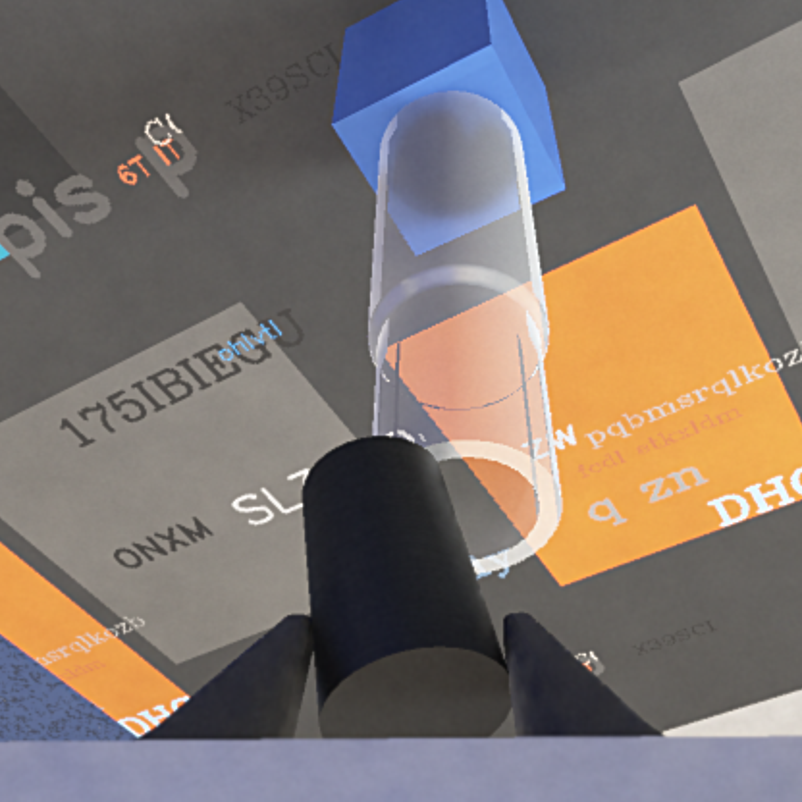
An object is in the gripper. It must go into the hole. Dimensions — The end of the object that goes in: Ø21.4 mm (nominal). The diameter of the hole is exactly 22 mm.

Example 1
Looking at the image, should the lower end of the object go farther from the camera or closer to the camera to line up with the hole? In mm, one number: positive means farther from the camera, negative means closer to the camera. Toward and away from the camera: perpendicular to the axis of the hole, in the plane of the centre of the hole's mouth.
7.4

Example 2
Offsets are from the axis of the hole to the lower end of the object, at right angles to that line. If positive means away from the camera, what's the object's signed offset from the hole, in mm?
-7.4 mm

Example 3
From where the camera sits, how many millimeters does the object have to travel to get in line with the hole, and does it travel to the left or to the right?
13.4 mm, to the right

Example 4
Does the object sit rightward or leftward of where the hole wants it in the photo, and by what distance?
Leftward, 13.4 mm

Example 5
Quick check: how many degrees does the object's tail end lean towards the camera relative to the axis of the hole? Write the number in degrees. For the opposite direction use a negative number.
1.6

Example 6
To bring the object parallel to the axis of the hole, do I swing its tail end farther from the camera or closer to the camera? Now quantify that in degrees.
Farther, 1.6 deg

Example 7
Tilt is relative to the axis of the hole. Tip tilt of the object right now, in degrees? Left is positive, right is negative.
+10.2°

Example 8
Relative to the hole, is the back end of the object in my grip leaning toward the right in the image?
Yes
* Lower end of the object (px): [372, 489]
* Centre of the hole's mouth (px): [465, 510]
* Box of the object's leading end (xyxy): [302, 435, 441, 539]
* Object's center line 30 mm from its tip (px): [408, 662]
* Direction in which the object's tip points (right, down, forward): [-0.18, -0.60, 0.78]
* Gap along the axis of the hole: 2.9 mm
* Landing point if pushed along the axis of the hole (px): [373, 475]
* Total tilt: 10.3 deg
